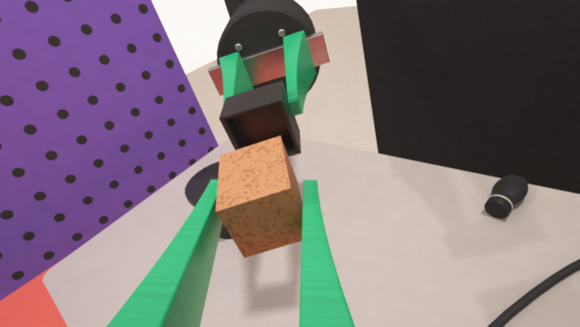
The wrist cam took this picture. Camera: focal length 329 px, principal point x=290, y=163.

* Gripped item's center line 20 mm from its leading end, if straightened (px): x=257, y=198
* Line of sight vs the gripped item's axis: 37°
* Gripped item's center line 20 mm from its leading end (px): x=263, y=197
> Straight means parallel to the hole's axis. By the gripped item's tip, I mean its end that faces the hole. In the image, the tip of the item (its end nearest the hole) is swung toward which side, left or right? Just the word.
left
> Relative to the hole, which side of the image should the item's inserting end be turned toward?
Right
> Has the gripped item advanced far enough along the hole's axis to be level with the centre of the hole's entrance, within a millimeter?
No
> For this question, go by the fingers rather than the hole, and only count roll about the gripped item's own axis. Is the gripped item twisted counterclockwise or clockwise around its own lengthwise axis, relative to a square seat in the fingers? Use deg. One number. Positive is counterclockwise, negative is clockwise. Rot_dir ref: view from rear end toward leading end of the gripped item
+15
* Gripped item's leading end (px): x=260, y=169
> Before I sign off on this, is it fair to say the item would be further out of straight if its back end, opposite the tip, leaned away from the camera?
No
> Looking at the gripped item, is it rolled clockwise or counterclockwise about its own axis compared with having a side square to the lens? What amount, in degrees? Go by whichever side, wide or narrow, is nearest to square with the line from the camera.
15° counterclockwise
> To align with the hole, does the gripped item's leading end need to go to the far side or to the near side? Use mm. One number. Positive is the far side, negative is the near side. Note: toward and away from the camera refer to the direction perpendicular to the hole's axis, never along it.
-2.4
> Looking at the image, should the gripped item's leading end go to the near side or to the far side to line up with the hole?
Near side
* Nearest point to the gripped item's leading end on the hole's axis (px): x=258, y=165
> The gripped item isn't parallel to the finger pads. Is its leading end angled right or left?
Left
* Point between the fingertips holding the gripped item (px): x=264, y=187
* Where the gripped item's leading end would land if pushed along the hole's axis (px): x=263, y=140
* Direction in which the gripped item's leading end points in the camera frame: [-0.13, -0.58, 0.80]
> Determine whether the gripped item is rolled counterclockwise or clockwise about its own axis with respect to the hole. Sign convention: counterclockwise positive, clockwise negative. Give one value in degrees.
-1
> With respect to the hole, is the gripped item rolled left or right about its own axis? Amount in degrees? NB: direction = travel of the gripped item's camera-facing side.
1° right
